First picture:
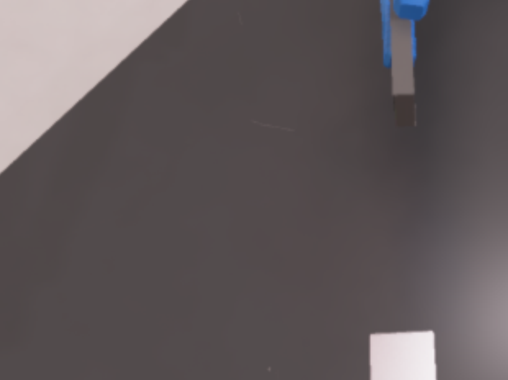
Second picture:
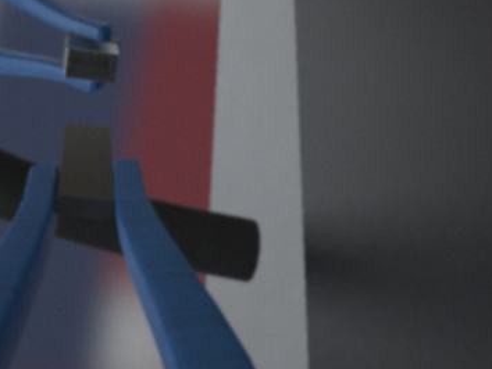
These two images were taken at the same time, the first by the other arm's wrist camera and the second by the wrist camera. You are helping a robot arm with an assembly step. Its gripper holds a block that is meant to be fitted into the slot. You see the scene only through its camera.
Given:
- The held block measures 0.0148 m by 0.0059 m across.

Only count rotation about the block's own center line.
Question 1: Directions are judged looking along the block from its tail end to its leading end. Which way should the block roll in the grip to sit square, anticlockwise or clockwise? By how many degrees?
anticlockwise, 12 deg

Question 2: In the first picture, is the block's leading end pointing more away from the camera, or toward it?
toward

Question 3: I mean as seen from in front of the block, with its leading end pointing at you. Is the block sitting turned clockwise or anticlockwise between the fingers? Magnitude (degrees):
anticlockwise, 12 deg
